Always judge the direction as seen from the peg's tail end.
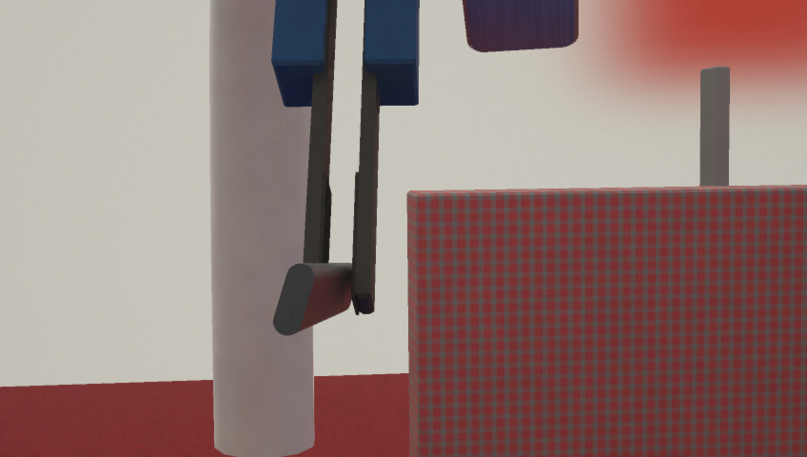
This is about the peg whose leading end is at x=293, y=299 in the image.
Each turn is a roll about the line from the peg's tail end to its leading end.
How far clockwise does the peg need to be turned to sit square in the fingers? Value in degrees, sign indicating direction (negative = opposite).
17
